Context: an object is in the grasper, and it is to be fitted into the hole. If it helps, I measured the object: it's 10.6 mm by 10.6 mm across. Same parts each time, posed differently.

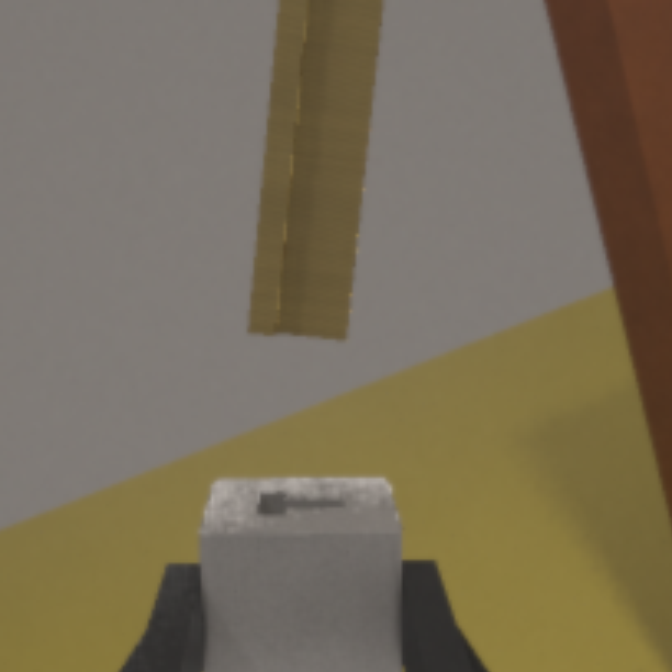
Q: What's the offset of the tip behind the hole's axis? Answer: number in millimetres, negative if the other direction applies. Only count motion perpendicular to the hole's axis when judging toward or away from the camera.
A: -18
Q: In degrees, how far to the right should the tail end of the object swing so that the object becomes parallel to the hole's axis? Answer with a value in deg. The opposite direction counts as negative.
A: -6.4
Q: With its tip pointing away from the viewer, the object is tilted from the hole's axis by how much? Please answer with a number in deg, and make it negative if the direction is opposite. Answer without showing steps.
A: -1.4
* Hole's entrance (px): (300,502)
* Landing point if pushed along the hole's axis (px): (301,546)

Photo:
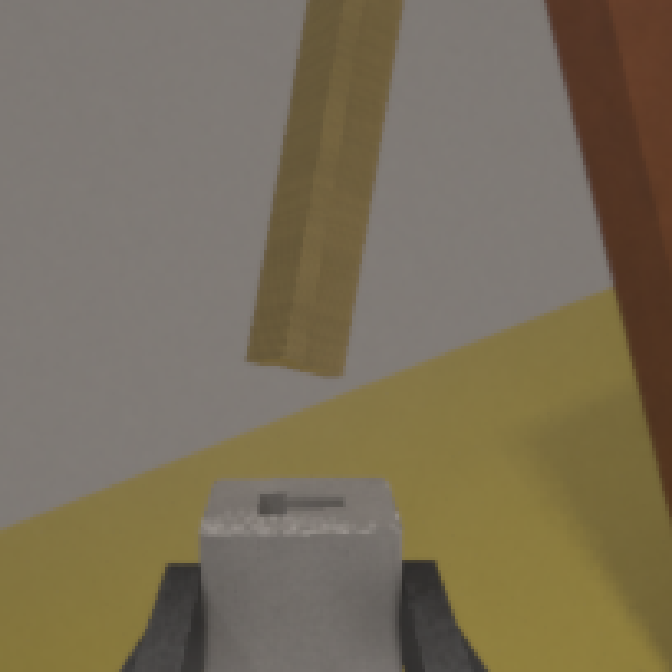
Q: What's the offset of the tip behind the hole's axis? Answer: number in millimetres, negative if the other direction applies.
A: 0
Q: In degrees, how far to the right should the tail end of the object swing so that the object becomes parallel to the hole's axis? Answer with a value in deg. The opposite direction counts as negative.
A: -10.0
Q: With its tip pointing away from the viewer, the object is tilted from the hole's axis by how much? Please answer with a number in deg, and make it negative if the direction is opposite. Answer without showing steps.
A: -17.0
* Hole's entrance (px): (300,502)
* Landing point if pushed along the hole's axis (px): (300,502)

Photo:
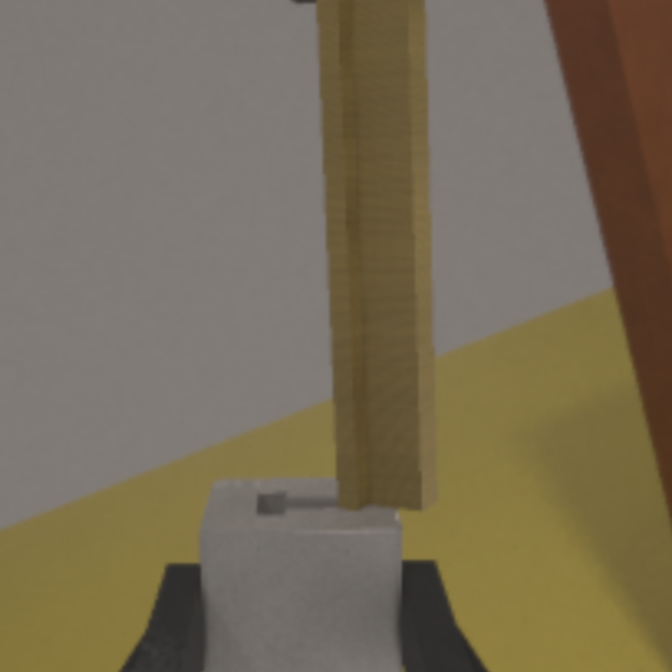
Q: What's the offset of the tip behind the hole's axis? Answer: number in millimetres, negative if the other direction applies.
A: -2
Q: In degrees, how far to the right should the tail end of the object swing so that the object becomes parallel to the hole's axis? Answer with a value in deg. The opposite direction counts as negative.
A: 2.2
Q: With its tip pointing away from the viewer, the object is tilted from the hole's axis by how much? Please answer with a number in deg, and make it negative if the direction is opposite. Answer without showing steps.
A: 0.2
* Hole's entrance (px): (300,502)
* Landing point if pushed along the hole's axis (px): (393,505)

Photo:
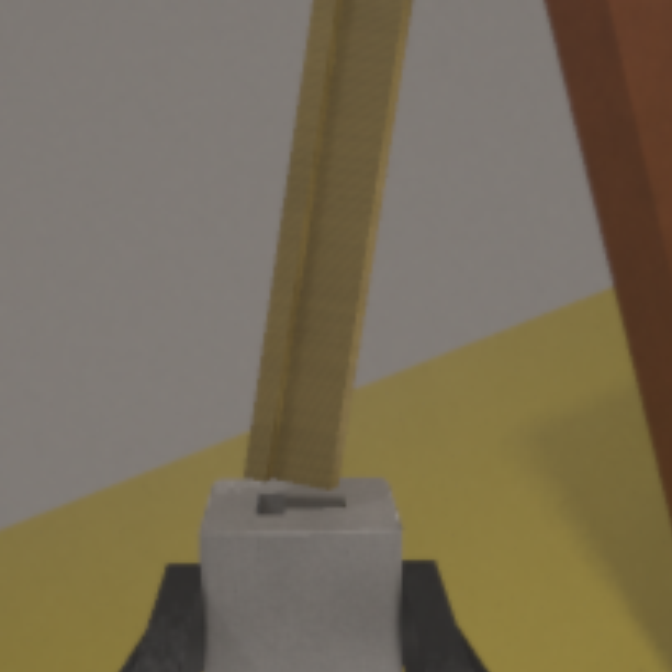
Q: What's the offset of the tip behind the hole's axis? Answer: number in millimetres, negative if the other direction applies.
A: -2
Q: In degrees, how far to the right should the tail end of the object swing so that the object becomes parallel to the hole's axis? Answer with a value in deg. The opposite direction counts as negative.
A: -9.0
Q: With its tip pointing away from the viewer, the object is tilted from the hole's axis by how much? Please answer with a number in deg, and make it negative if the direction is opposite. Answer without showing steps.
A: -5.2
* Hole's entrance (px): (300,502)
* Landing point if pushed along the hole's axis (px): (295,506)

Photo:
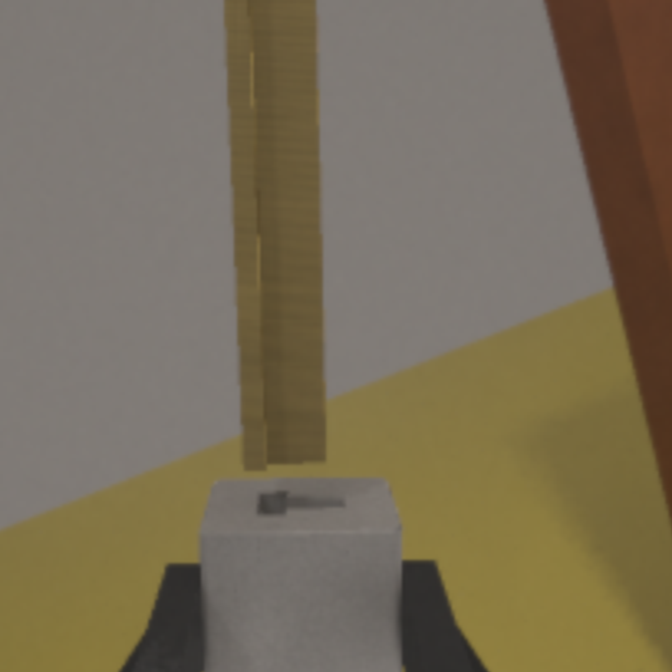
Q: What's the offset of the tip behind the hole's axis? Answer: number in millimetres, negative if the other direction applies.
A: 1
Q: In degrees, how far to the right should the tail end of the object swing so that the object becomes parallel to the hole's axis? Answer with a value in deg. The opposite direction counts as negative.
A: 1.0
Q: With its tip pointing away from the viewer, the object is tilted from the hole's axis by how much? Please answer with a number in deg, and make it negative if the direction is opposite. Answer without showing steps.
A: 2.5
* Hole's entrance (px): (300,502)
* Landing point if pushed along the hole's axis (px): (287,499)

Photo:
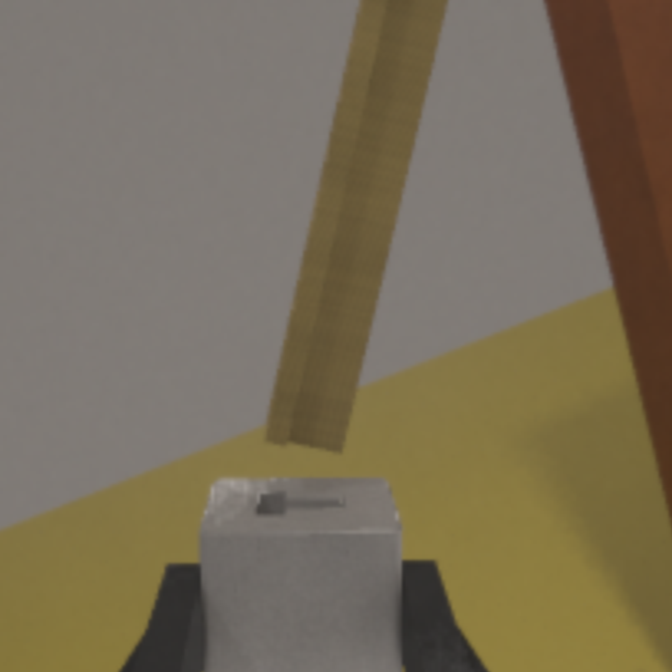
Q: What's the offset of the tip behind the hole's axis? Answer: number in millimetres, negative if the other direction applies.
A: 5
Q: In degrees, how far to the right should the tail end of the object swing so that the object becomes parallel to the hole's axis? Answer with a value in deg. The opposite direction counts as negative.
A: -13.2
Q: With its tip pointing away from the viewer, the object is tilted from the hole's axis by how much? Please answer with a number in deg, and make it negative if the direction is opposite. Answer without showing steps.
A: -1.6
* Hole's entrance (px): (300,502)
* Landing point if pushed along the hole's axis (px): (303,491)

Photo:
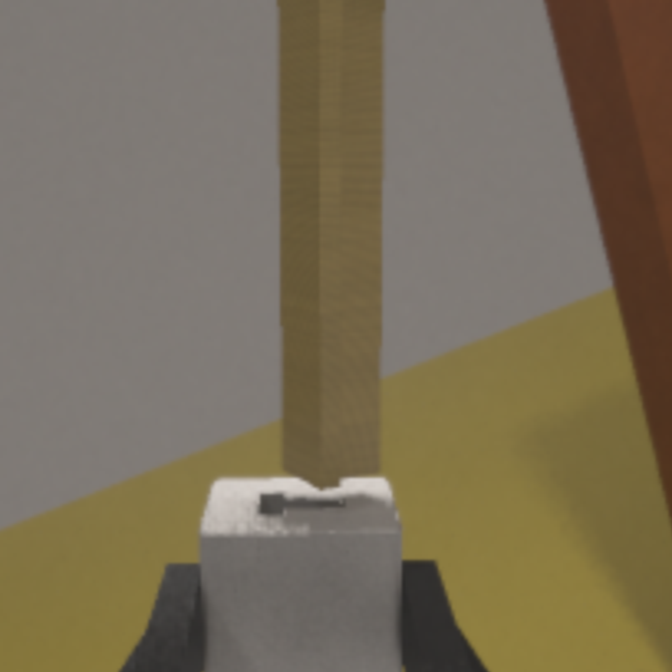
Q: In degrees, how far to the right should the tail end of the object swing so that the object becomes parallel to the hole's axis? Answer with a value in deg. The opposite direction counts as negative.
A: -0.2
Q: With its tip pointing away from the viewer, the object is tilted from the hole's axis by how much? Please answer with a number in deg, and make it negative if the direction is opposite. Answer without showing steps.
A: 1.5
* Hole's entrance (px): (300,502)
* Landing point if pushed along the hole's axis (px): (336,501)

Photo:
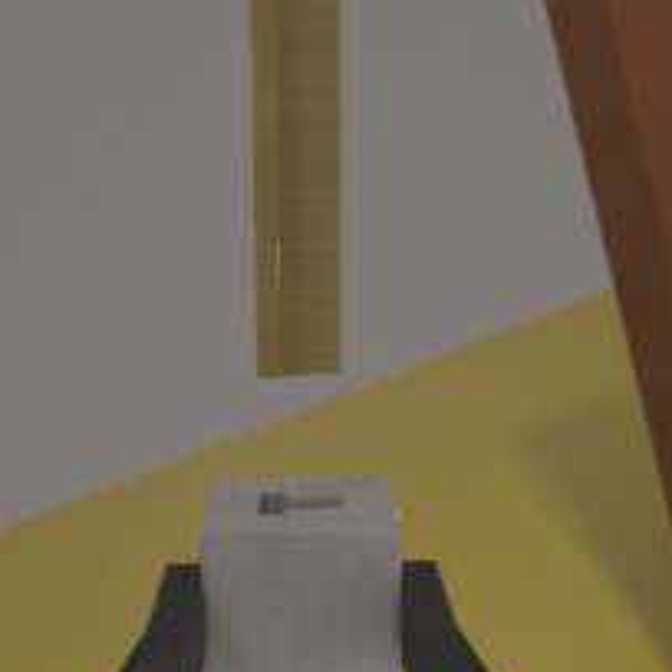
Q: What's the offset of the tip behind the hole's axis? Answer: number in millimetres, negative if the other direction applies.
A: 0
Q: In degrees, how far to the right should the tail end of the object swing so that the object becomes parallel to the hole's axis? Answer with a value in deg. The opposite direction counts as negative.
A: 0.0
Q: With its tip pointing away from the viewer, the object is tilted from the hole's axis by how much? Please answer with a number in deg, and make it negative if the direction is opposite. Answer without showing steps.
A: 0.0
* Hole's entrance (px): (300,502)
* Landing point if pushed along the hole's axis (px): (300,502)
